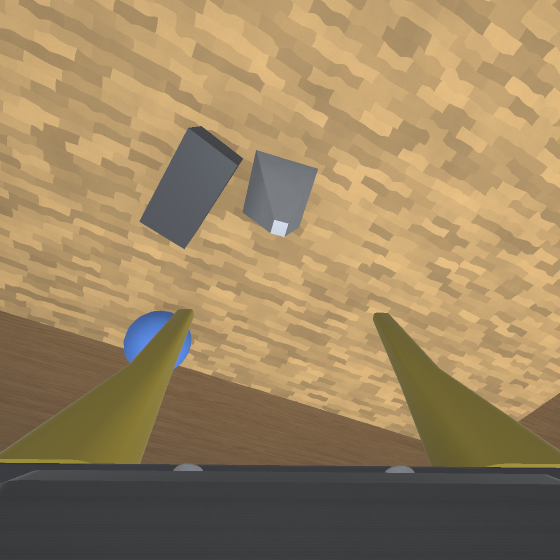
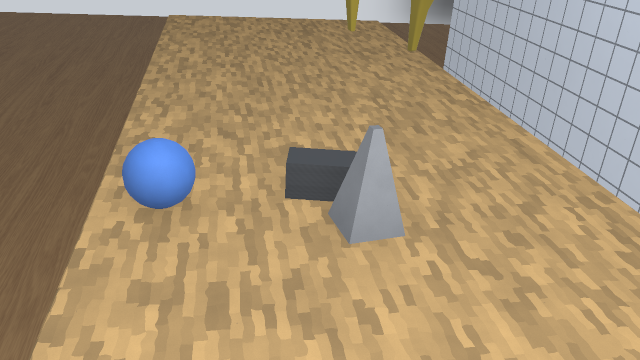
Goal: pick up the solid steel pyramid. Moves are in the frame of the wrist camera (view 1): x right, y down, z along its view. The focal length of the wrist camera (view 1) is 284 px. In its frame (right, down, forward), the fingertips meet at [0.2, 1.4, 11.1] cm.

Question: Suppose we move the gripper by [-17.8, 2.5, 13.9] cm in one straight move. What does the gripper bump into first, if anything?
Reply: Nothing
